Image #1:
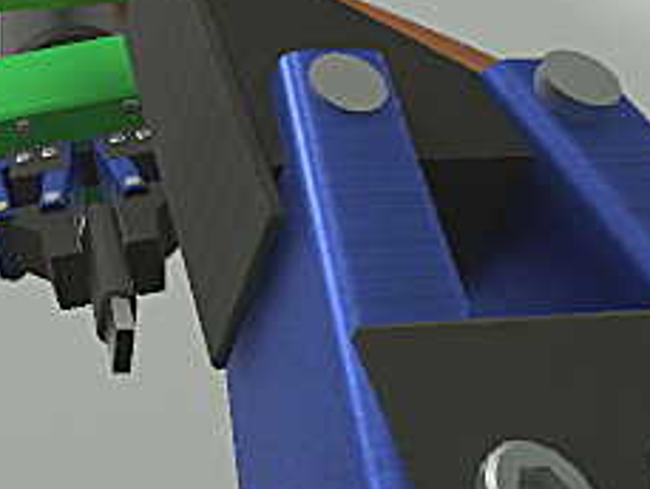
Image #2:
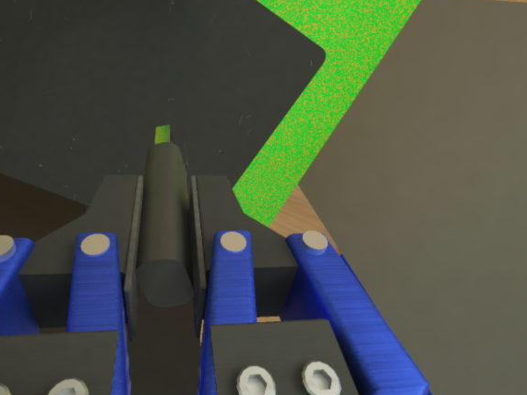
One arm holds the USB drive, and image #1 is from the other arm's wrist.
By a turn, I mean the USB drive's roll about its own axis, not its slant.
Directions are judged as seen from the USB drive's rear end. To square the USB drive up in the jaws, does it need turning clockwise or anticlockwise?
Clockwise

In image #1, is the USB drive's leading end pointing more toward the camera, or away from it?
Toward

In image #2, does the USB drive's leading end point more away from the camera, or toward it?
Away
